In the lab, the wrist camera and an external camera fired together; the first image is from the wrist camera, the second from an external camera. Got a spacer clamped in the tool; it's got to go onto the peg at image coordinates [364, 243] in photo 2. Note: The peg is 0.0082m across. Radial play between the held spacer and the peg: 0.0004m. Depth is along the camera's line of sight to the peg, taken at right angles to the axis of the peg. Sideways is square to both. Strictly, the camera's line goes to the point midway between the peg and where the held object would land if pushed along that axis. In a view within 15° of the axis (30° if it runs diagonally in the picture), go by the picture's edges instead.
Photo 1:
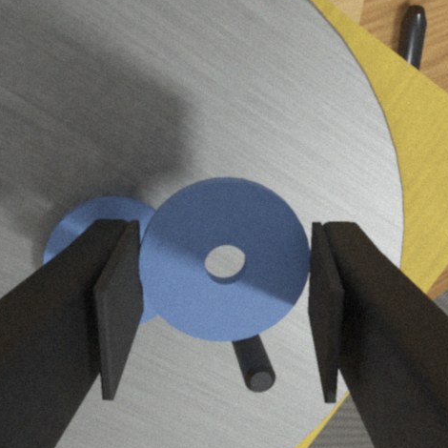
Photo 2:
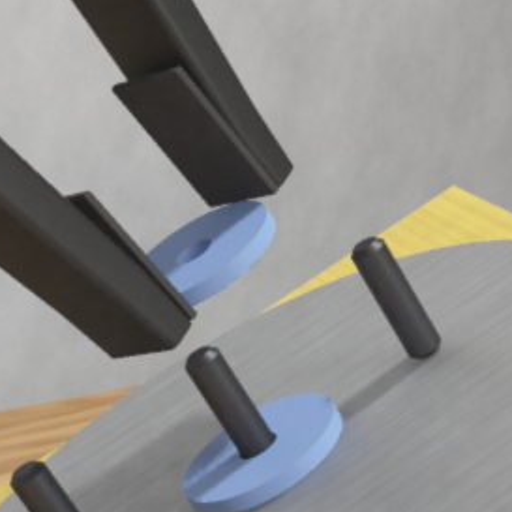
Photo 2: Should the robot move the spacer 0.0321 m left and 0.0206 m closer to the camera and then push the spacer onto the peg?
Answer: Not yet. That move goes the wrong way. Swing the spacer's back end 2 degrees right and 2 degrees farther from the camera, pivoting on its leading end. Shift the spacer 0.0321 m right and 0.0206 m closer to the camera. Then guide it straight on.
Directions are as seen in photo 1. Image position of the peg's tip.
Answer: (261, 381)
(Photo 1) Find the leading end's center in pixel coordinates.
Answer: (224, 258)
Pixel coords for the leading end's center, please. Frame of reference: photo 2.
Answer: (204, 266)
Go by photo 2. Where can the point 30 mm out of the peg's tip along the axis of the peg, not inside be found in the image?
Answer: (295, 126)
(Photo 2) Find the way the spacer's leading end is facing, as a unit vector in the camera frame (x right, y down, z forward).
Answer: [0.45, 0.77, 0.46]
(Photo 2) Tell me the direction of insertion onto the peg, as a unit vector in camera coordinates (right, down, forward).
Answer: [0.43, 0.80, 0.42]
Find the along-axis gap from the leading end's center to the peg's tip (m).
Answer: 0.0072
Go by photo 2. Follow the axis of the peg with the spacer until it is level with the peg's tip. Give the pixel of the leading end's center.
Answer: (220, 292)
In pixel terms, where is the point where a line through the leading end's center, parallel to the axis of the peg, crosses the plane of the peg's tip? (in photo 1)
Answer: (219, 247)
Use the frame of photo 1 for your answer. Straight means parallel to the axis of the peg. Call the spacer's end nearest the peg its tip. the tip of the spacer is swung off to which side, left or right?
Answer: right
